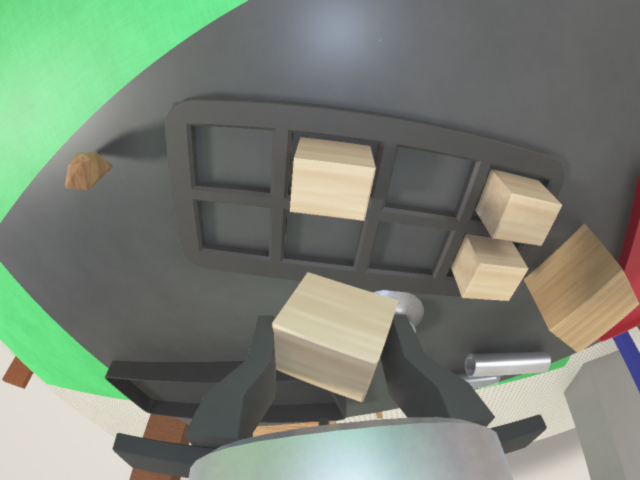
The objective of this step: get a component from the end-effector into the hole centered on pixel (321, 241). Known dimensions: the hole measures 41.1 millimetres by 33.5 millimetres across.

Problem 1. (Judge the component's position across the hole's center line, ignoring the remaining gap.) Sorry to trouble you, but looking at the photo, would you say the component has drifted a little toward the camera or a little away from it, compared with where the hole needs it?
toward

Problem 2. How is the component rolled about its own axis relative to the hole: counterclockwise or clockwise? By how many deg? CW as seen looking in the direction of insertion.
Counterclockwise, 3°

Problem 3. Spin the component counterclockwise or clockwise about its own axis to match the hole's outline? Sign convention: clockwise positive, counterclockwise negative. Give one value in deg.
3

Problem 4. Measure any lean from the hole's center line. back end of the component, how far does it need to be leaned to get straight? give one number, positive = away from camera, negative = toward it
+3°

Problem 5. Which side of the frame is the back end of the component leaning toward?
Left

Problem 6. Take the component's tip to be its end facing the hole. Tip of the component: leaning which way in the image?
Right

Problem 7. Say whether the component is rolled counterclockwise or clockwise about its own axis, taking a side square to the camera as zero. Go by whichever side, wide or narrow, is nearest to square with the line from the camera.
Counterclockwise

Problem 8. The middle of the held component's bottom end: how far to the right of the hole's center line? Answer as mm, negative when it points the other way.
12.7

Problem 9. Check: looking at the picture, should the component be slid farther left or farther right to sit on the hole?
Farther left
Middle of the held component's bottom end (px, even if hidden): (348, 310)
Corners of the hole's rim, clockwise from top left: (286, 211), (364, 221), (353, 268), (283, 260)
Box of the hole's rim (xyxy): [283, 211, 364, 268]
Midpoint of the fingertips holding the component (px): (331, 338)
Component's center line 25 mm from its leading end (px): (323, 360)
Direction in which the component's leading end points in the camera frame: [0.39, -0.51, 0.77]
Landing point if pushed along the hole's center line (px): (346, 219)
